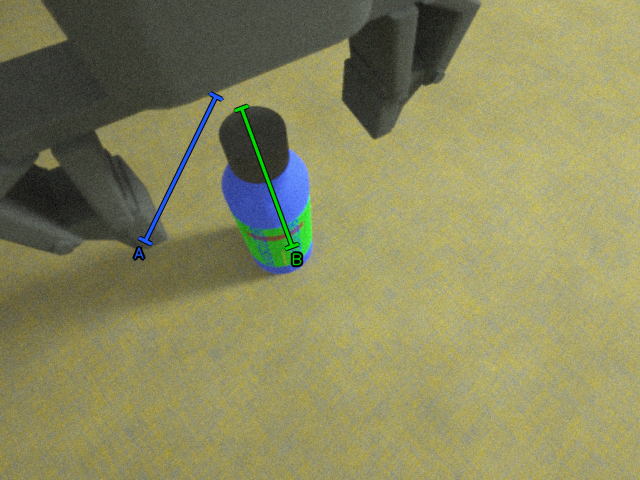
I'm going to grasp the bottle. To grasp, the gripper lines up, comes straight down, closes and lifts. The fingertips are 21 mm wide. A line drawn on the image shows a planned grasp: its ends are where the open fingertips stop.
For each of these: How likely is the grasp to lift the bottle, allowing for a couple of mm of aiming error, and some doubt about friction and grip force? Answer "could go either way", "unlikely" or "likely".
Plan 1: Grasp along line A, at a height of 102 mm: unlikely
